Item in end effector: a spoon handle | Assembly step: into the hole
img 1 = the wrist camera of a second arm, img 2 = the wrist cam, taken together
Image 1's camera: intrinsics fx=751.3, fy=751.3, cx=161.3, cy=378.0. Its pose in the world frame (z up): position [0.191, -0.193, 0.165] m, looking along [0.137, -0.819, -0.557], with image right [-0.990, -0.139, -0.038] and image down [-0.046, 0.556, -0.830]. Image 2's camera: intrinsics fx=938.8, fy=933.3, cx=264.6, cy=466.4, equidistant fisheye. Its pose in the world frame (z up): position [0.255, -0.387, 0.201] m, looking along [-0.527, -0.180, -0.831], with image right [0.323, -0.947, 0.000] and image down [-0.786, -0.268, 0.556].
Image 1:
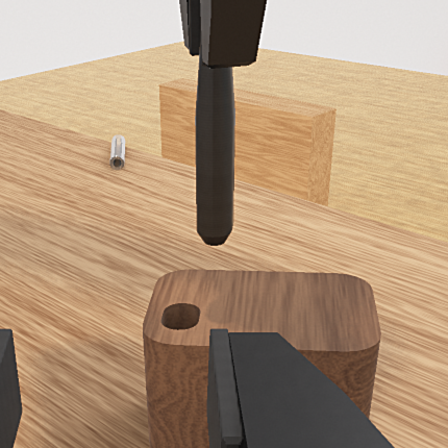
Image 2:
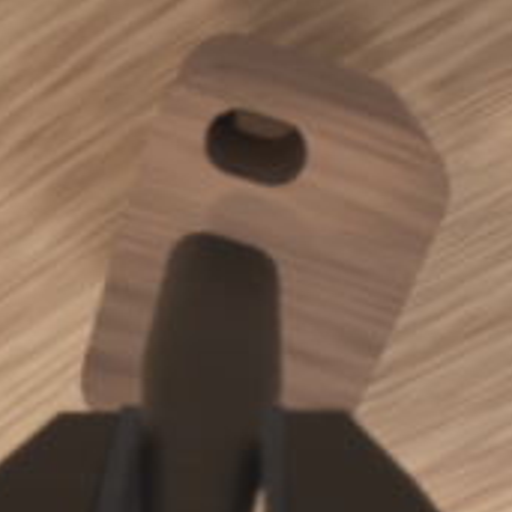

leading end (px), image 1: [215, 239]
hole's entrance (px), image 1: [180, 316]
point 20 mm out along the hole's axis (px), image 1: [179, 257]
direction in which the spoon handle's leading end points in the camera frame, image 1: [0.04, 0.83, 0.56]
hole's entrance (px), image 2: [255, 147]
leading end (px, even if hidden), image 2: [223, 261]
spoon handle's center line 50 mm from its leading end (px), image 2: [203, 453]
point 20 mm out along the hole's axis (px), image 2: [254, 181]
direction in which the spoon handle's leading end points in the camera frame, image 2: [0.00, -0.56, 0.83]
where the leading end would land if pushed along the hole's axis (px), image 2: [230, 205]
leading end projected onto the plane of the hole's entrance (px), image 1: [215, 318]
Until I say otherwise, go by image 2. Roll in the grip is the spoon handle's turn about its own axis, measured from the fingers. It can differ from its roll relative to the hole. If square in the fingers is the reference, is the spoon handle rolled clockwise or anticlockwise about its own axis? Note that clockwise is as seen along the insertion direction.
clockwise
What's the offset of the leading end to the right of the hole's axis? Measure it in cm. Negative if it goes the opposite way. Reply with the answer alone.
-0.34
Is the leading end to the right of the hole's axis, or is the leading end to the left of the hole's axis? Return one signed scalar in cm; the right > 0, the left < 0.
-0.34
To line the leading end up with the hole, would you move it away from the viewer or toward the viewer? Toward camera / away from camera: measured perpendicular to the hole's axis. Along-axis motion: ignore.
toward
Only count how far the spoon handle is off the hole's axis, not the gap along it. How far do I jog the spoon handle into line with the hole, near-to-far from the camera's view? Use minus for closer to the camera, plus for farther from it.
-10.3 mm
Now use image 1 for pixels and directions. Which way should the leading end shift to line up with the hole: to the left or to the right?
left
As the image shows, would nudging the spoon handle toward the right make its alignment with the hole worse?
Yes
